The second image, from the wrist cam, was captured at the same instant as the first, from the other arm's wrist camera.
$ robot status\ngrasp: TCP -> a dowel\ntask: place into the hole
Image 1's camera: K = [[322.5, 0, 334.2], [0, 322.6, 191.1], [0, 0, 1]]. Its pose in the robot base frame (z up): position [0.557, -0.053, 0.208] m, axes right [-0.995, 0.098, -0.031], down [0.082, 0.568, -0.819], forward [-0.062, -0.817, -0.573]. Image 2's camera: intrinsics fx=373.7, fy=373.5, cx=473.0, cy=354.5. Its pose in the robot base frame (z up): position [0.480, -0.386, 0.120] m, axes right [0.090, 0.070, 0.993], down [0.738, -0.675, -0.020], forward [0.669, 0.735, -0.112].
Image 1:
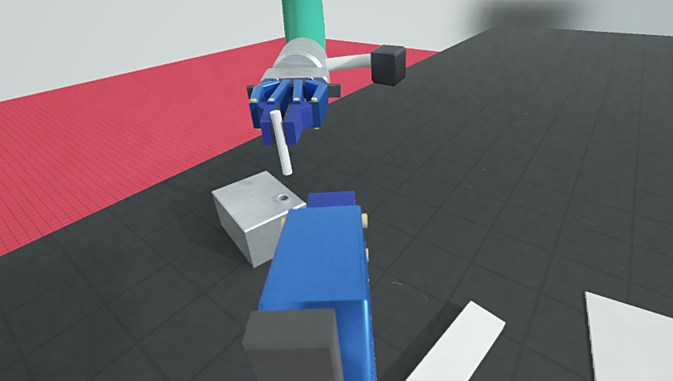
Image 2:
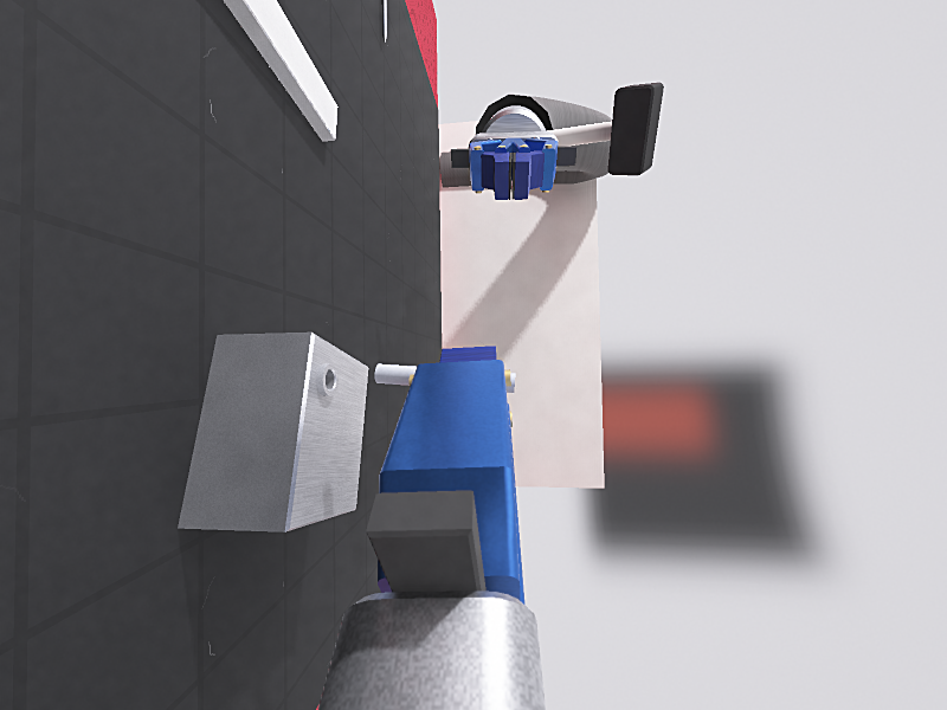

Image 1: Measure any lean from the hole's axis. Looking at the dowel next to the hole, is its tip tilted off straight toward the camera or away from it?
Its tip is tilted off toward the camera.
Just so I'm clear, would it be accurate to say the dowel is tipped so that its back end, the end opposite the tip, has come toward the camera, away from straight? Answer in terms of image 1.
No
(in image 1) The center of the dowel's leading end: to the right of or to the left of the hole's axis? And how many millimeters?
right, 6.6 mm
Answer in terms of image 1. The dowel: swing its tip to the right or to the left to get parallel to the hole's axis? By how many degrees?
left, 3°
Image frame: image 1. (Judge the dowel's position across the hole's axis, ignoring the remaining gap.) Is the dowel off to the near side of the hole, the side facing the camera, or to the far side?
far
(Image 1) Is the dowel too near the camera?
No
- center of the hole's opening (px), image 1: (283, 197)
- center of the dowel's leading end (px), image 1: (287, 172)
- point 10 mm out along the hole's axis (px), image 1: (281, 187)
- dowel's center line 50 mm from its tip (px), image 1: (275, 115)
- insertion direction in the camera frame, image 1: [0.03, 0.82, 0.57]
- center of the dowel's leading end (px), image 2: (378, 373)
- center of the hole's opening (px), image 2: (331, 379)
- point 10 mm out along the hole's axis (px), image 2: (354, 379)
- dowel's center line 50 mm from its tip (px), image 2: (507, 382)
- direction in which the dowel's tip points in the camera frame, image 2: [-0.99, -0.06, 0.11]
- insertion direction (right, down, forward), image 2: [-0.99, 0.02, 0.11]
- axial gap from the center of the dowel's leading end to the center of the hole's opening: 22.6 mm
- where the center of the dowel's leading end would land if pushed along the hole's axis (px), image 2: (322, 374)
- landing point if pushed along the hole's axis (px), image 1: (290, 194)
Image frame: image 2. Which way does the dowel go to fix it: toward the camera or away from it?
Away from the camera, 6.7 mm.
